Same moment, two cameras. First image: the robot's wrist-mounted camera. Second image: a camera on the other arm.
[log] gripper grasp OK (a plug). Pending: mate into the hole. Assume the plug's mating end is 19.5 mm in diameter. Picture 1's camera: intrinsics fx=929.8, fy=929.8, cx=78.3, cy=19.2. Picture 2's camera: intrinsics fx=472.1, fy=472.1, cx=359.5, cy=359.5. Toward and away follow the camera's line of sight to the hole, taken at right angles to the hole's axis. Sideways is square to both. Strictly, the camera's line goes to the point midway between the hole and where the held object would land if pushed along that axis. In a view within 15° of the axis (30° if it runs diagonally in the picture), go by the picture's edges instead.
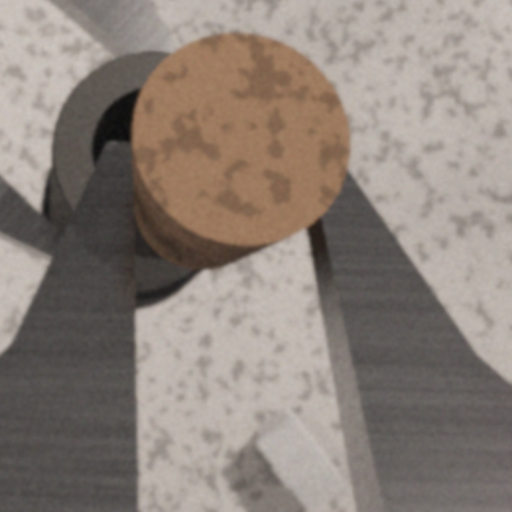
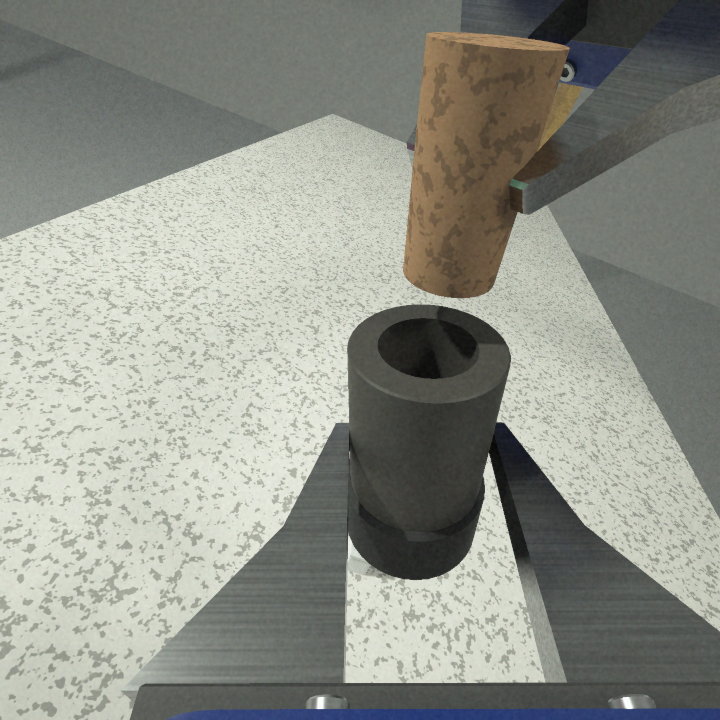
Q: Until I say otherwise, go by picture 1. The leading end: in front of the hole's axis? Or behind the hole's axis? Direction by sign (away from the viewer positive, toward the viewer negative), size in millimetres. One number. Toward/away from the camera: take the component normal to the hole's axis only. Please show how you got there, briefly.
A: Picture 1: leading end at x=200, y=201, hole at x=158, y=149
Picture 2: leading end at x=448, y=274, hole at x=428, y=345
Let g be the gap along the axis, d the offset away from picture 1's camera, and s the offset to the right in picture 1
s ≈ 8.6 mm
In picture 1 it looks -3.9 mm out along the axis: 0.28 g + 0.95 d - 0.11 s = -3.9
In picture 2 it looks 14.5 mm out along the axis: 0.81 g - 0.22 d + 0.55 s = 14.5
Solving: g = 10.4 mm, d = -6.2 mm
Final answer: -6.2

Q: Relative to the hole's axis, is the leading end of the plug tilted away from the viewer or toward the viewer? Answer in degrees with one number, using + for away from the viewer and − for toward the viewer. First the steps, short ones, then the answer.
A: If it were straight, the plug would be seen about 15° from end-on
It's seen about 11° from end-on
Its back end leans 15 - 11 = 4° toward the viewer, so its leading end points away from the viewer
Final answer: +4

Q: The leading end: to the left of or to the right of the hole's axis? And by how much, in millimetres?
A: 8.6 mm right

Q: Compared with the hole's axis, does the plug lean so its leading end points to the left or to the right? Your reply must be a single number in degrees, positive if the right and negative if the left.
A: +2
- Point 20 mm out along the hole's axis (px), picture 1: x=175, y=109
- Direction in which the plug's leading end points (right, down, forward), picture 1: [0.02, 0.35, 0.94]
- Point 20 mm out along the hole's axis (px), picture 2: x=438, y=251
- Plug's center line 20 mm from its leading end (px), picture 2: x=469, y=170
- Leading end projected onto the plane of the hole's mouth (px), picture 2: x=442, y=318
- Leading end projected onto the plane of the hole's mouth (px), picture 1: x=189, y=216
